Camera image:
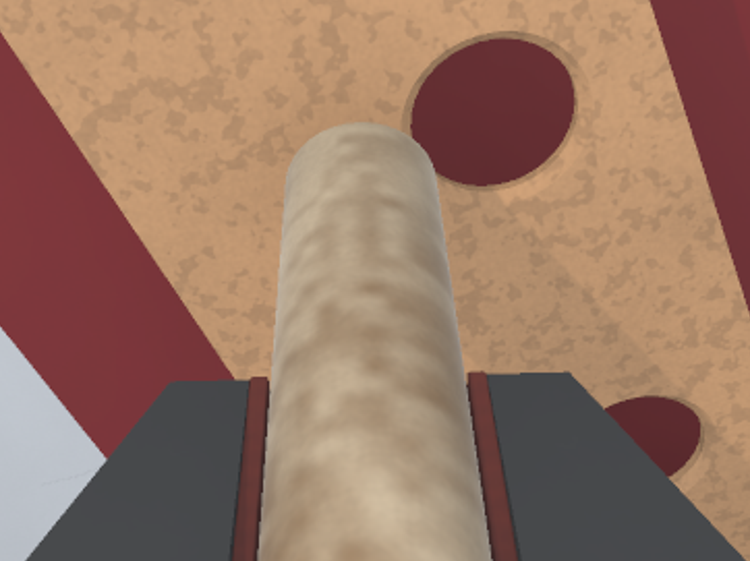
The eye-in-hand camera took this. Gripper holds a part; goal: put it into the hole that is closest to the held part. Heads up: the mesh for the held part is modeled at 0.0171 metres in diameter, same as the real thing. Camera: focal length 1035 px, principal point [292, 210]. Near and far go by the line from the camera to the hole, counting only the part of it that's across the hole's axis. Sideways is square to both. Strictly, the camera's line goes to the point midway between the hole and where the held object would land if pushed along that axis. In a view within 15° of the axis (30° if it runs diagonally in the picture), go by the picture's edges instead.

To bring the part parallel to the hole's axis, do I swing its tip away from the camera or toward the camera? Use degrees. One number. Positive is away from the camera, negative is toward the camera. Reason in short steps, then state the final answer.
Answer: Tip at [360, 178]
30 mm back along its center line: [366, 356]
If it were straight, that would be at [397, 336]
The difference has a component of 10.8 px away from the camera
At about 8.81 px/mm, that's 10.8 / 8.81 = 1.2 mm
Its back end leans asin(1.2 / 30) = 2° that way, so its tip points toward the camera
=> 2
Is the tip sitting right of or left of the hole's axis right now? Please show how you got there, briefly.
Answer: Tip at [360, 178], hole at [496, 122]
Gap along the axis ≈ 4.9 mm
Pushed straight in, it lands at [355, 158]
Its miss has a component of 144.7 px left
Scale that way ≈ 8.53 px/mm
Offset = 144.7 / 8.53 = 17.0 mm
=> Left
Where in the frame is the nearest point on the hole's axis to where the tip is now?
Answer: [506, 141]
